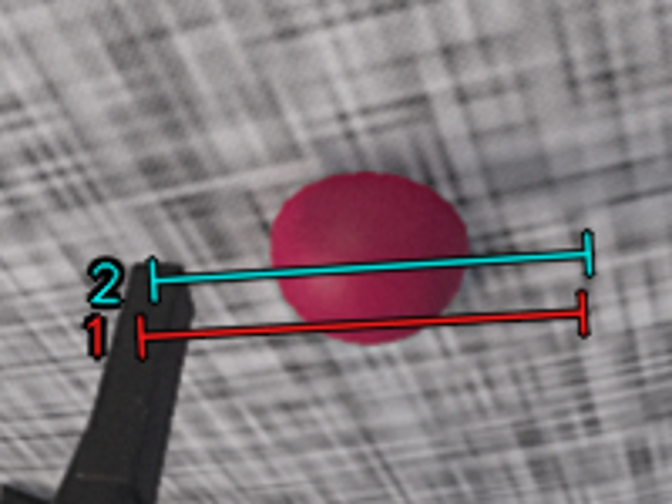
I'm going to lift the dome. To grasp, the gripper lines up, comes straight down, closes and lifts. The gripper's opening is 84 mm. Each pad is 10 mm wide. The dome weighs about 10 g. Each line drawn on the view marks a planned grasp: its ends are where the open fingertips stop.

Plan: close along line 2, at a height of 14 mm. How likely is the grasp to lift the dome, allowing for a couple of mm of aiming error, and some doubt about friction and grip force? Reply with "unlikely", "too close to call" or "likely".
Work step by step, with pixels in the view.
Open fingertips: (153, 280) and (588, 253)
Way in: clear.
The fingers overlap it by 7 mm from their tips.
They meet a corner or a slope.
That's too steep for friction to hold.
Answer: unlikely
